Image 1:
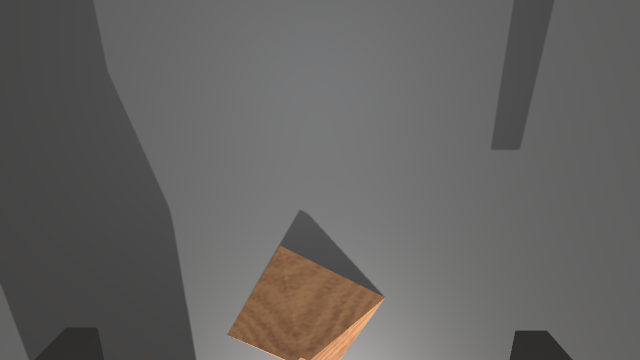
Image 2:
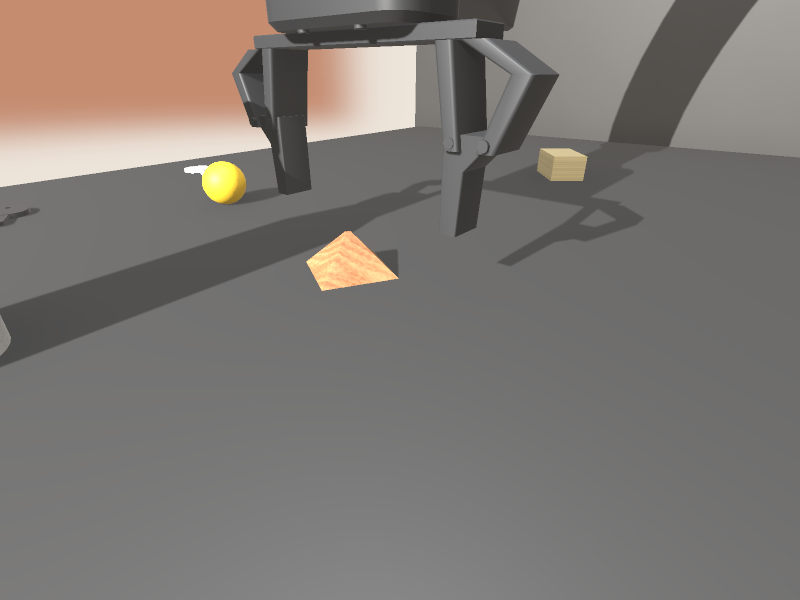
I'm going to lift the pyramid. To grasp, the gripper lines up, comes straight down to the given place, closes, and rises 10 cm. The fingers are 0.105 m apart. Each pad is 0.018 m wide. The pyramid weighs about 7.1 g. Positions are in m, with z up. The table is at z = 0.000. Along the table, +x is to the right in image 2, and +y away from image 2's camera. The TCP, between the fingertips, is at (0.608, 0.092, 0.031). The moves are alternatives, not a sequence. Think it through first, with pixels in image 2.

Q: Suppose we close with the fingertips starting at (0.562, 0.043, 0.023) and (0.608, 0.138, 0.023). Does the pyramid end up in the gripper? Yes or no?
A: Open fingertips: (251, 258) and (371, 200)
Their height above the table: 0.023 m
Way in: clear.
Between the pads: nothing. They close 0.006 m short of it.
Answer: No

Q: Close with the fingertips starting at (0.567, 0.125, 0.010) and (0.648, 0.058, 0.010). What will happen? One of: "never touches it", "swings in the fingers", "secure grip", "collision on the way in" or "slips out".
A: Open fingertips: (303, 226) and (447, 271)
Their height above the table: 0.010 m
Way in: clear.
The fingers overlap it by 0.010 m from their tips.
They meet a corner or a slope.
That's too steep for friction to hold.
Answer: slips out

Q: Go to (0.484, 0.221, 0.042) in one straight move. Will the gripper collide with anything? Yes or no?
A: Path of the gripper's tip: (365, 207) to (214, 148)
Height above the table: 0.031 m to 0.042 m
Nothing is in the way.
Answer: No

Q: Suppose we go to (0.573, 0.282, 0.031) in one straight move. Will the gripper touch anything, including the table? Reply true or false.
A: Path of the gripper's tip: (365, 207) to (340, 150)
Height above the table: 0.031 m to 0.031 m
Nothing is in the way.
Answer: false
